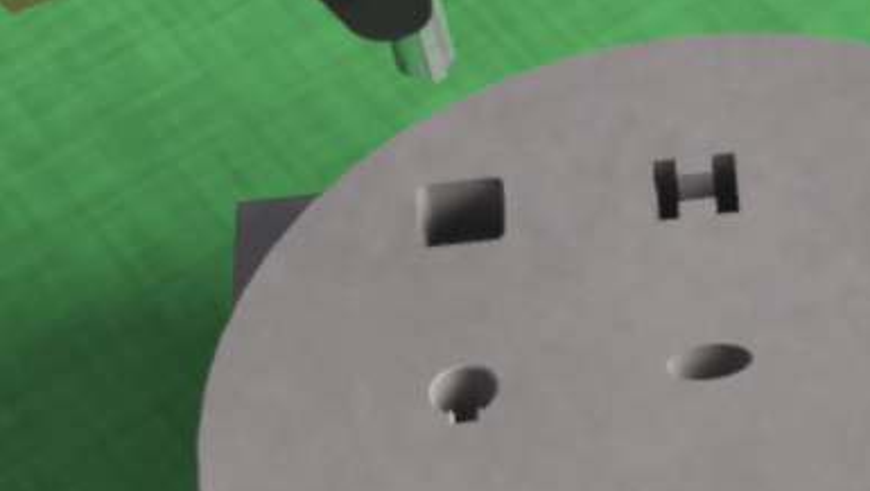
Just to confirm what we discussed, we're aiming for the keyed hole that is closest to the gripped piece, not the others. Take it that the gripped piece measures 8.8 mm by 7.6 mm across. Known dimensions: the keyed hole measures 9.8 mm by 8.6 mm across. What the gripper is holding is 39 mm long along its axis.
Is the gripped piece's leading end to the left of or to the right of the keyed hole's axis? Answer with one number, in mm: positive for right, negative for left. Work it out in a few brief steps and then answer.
Tip at (425, 57), keyed hole at (464, 389)
Gap along the axis ≈ 60.7 mm
Pushed straight in, it lands at (485, 371)
Its miss has a component of 24.7 px right
Scale that way ≈ 7.37 px/mm
Offset = 24.7 / 7.37 = 3.4 mm
Final answer: 3.4
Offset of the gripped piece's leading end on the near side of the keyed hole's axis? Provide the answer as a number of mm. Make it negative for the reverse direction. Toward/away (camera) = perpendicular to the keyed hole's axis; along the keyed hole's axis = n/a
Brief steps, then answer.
Tip at (425, 57), keyed hole at (464, 389)
Gap along the axis ≈ 60.7 mm
Pushed straight in, it lands at (485, 371)
Its miss has a component of 13.1 px to the far side
Scale that way ≈ 5.43 px/mm
Offset = 13.1 / 5.43 = 2.4 mm
Final answer: -2.4
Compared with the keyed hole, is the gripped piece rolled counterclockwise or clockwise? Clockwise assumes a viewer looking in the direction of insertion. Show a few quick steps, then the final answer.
Across its tip, its midline runs from (398, 69) to (451, 44)
Matched to the keyed hole, that would run from (395, 61) to (454, 52)
So it's rolled about 24° counterclockwise
Final answer: Counterclockwise
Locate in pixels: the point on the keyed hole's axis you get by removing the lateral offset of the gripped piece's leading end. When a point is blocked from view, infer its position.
(401, 75)
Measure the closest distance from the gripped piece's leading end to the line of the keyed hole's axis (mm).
4.1
